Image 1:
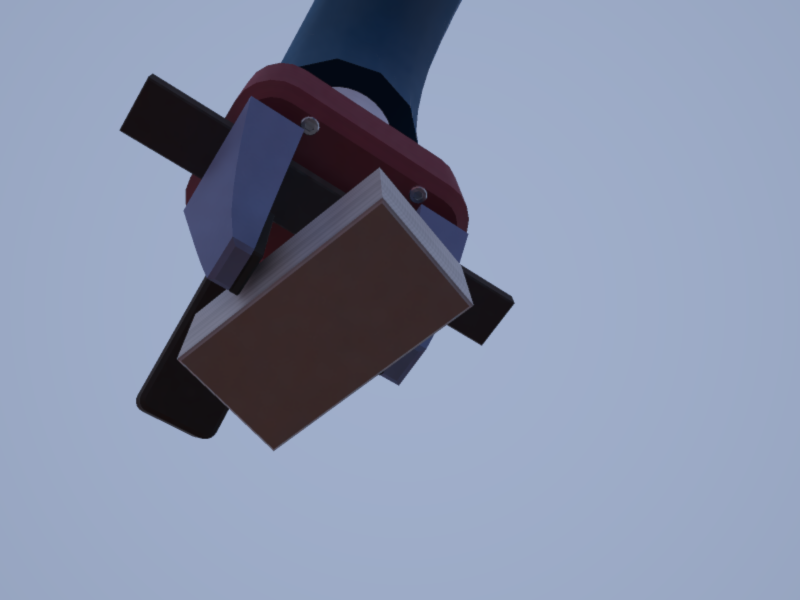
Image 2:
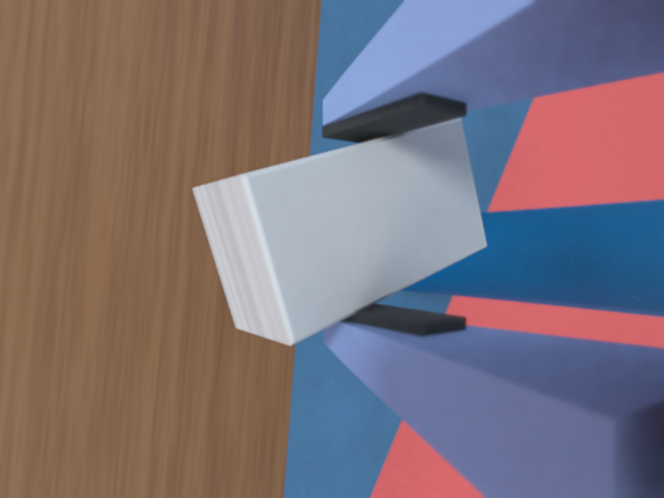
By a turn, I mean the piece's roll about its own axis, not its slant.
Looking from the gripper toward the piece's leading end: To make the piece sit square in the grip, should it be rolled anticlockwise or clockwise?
clockwise

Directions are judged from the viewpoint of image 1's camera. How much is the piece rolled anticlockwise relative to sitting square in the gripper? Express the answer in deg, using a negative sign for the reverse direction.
-18

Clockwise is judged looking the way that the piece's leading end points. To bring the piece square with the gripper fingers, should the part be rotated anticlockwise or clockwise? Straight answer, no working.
clockwise
